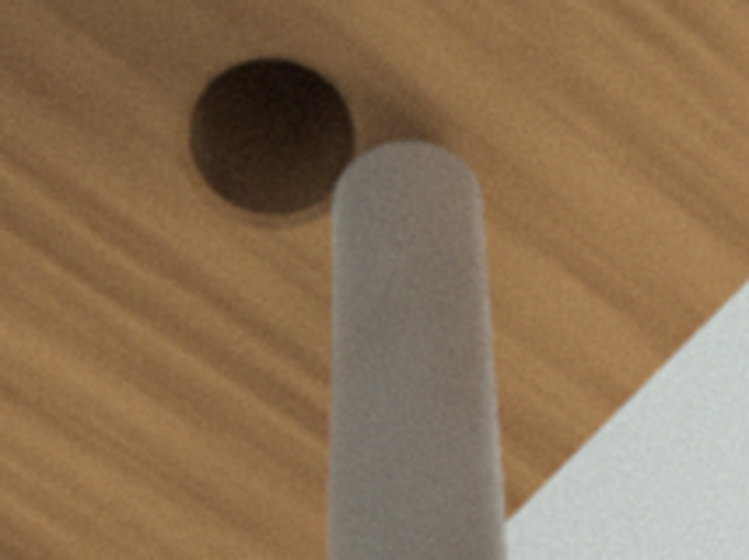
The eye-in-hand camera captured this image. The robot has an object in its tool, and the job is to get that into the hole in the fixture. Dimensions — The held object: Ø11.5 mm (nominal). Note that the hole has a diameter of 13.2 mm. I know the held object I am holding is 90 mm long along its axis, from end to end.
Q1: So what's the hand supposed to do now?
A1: Swing the object's rear end 14 degrees toward the viewer, pivoting on its tip. Move the object 11 mm to the left and 3 mm toward the viewer. Then guide it straight in.

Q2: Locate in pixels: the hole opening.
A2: (271, 142)

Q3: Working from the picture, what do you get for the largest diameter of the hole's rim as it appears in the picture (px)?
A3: 169

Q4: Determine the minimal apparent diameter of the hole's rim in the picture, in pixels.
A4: 157

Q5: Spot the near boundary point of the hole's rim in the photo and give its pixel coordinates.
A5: (273, 61)

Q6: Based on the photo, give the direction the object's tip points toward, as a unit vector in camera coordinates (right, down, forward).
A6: [0.00, -0.71, 0.70]

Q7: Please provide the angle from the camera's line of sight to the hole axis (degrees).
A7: 22

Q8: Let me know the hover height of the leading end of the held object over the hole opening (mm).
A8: 3

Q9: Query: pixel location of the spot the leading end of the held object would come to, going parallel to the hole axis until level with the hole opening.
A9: (406, 180)
